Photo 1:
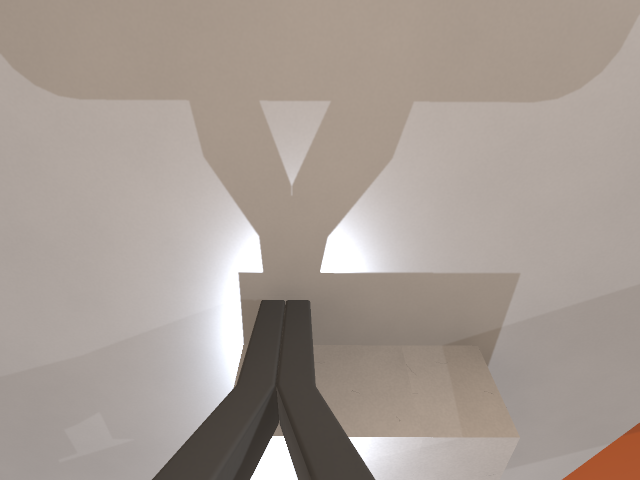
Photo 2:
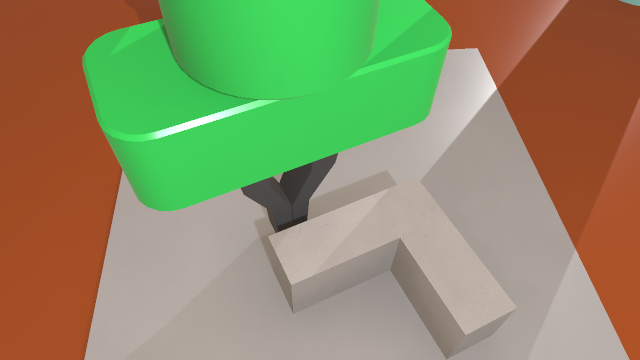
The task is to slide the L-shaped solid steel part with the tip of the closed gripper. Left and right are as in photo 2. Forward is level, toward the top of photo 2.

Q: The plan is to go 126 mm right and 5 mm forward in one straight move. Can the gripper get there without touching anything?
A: No.
